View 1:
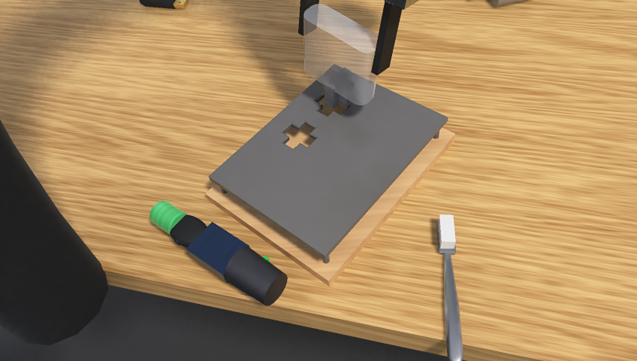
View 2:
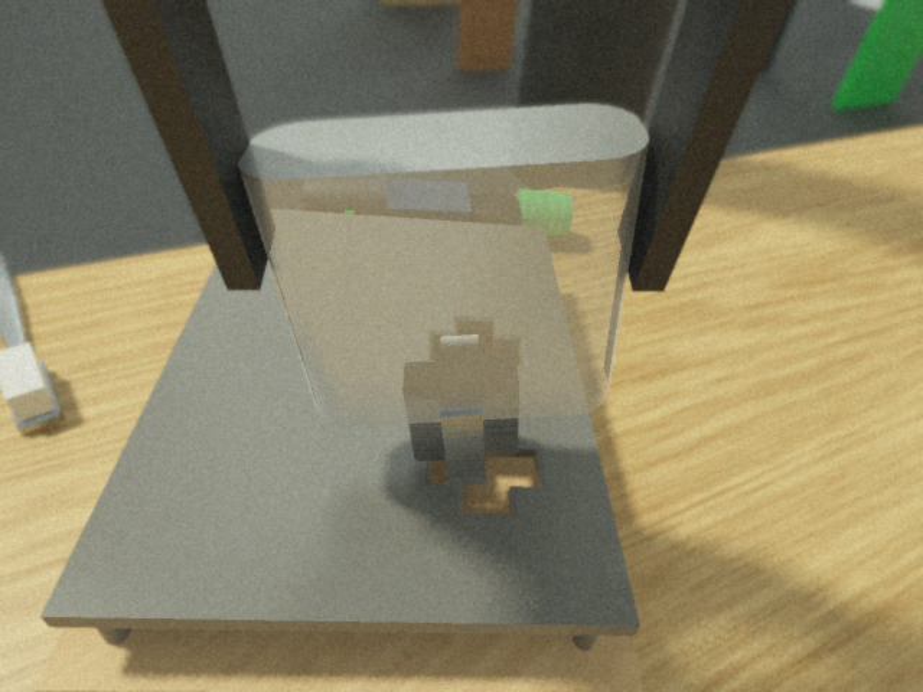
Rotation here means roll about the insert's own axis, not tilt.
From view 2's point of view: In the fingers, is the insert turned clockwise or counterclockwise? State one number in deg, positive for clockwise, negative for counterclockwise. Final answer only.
0
